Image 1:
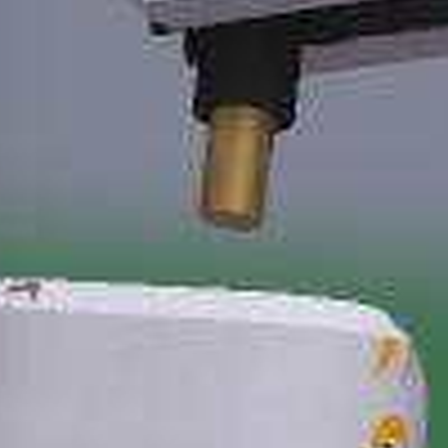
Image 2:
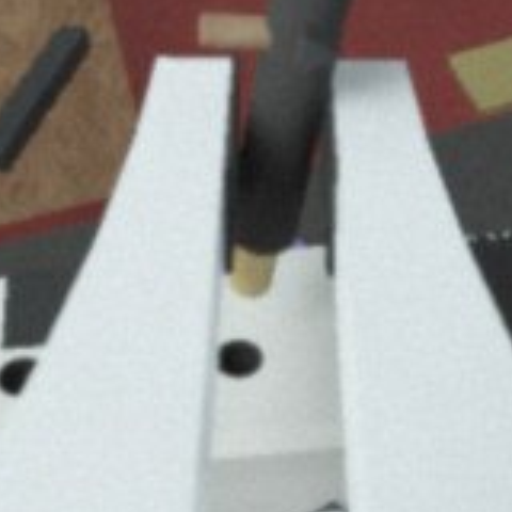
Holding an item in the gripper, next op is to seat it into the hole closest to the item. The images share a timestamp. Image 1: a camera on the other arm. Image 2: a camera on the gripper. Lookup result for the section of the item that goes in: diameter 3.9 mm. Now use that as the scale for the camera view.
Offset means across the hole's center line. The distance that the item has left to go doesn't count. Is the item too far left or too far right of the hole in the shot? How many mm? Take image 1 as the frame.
Left, 2 mm
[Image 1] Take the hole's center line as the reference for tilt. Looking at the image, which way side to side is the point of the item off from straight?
Left
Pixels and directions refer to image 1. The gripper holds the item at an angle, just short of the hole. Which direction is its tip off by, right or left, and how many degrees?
Left, 3 degrees
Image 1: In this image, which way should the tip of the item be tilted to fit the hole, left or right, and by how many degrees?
Right, 3 degrees
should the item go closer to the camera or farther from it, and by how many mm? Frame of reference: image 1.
closer to the camera, 2 mm
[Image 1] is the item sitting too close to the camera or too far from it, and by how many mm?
too far from the camera, 2 mm
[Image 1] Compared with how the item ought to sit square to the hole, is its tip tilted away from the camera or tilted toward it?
Toward it
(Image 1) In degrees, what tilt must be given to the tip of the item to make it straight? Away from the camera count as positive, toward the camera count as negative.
+8°
